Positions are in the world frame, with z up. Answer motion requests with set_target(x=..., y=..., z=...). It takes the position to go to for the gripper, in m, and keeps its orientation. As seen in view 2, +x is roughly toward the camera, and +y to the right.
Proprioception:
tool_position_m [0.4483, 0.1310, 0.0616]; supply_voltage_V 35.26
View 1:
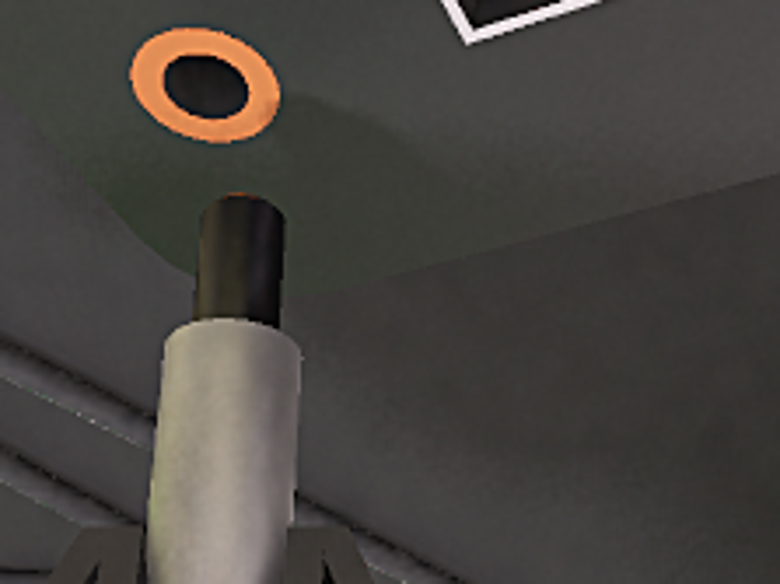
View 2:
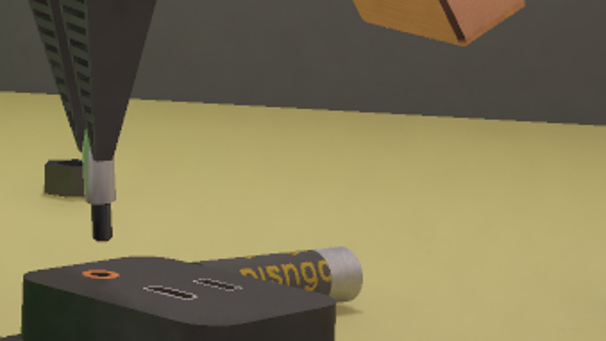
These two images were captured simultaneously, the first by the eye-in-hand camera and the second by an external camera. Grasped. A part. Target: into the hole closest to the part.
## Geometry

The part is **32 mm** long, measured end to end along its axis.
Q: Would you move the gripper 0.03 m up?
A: set_target(x=0.4483, y=0.1310, z=0.0916)
